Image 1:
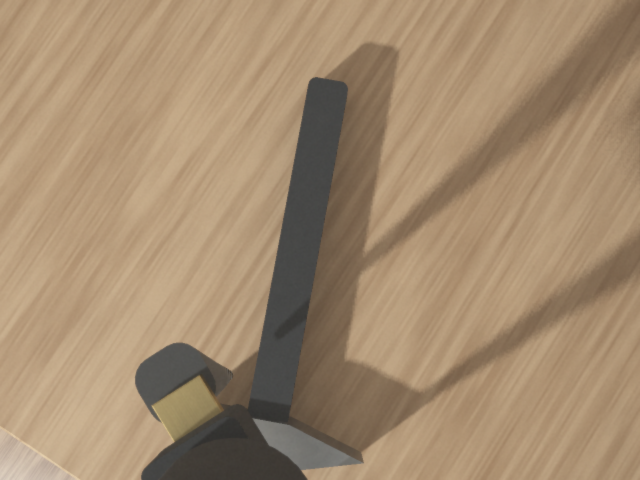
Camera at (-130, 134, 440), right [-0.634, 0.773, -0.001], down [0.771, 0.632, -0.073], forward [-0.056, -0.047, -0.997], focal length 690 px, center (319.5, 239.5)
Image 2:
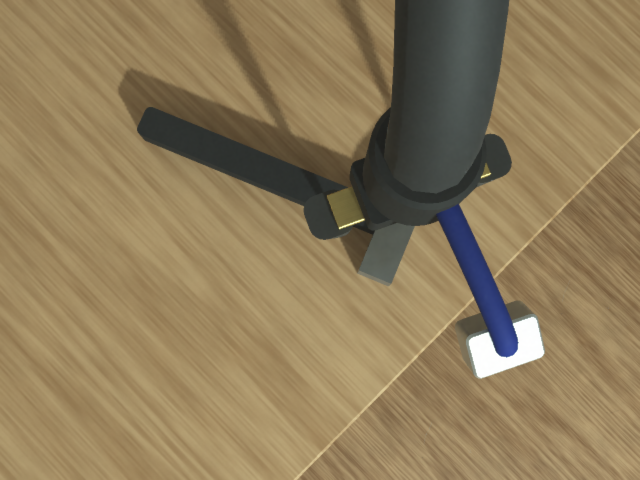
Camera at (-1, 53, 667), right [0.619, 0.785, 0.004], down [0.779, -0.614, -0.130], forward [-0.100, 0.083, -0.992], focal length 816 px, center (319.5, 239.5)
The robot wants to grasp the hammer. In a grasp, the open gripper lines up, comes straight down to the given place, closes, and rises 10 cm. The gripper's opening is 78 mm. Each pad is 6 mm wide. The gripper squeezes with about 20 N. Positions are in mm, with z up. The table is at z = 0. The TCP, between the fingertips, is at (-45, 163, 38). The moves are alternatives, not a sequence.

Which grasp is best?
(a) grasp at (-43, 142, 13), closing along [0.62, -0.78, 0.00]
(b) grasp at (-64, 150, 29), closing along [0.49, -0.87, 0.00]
(a)
